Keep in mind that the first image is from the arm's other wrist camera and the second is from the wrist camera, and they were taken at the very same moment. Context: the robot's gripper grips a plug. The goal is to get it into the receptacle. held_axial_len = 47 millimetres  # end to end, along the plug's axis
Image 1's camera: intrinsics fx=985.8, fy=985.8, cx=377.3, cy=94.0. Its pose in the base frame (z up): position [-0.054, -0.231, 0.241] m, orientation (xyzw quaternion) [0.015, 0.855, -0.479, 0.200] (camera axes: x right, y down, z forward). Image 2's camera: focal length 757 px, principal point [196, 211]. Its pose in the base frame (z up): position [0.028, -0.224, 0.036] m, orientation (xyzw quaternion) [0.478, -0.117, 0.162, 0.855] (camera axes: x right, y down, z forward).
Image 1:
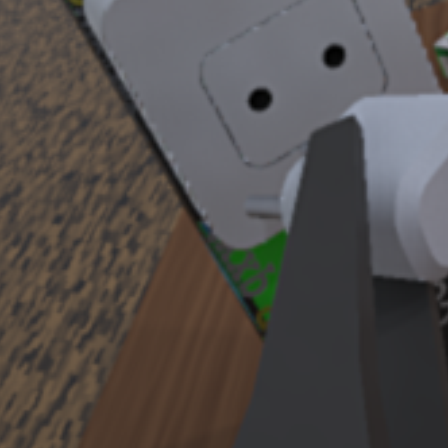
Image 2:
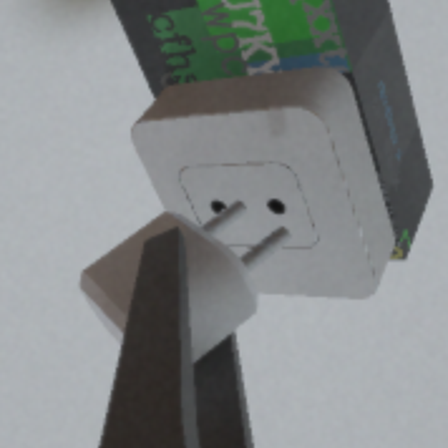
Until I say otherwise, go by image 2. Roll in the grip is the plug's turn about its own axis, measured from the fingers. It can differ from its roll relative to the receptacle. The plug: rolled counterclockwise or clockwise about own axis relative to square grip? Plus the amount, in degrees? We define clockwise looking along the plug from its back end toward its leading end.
8° clockwise
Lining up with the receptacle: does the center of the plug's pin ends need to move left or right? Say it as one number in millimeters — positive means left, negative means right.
5.5
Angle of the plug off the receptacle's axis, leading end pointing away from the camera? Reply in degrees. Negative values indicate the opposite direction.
-23
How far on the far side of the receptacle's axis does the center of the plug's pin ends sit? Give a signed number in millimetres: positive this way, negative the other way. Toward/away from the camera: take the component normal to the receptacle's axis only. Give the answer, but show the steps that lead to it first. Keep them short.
Image 2: leading end at [264, 218], receptacle at [246, 207]
Image 1: leading end at [278, 177], receptacle at [297, 77]
Let g be the gap along the axis, d the offset away from image 2's camera, and s the offset to the right in image 2
s ≈ 5.5 mm
In image 2 it looks 0.0 mm out along the axis: 0.73 g + 0.68 d - 0.01 s = 0.0
In image 1 it looks 18.4 mm across the axis (down is positive): -0.91 d + 0.4 s = 18.4
Solving: g = 16.7 mm, d = -17.8 mm
So: -17.8
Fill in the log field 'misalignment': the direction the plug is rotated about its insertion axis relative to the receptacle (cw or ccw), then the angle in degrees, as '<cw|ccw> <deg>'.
cw 2
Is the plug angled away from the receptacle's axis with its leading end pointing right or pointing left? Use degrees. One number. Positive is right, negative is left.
21
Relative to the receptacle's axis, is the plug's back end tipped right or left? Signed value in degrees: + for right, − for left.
-21
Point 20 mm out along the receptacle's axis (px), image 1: [333, 105]
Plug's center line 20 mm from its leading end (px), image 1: [353, 180]
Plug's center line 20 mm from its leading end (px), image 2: [202, 264]
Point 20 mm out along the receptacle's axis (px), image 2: [218, 253]
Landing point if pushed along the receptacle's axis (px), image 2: [287, 178]
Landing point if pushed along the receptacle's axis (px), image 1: [252, 149]
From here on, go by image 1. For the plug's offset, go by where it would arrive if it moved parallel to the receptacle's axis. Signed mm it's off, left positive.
10.9 mm
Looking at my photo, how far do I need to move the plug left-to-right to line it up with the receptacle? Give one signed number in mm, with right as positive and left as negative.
+10.9 mm
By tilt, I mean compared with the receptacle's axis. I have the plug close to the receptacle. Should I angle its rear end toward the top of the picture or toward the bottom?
Bottom
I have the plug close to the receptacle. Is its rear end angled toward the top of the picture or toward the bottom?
Top
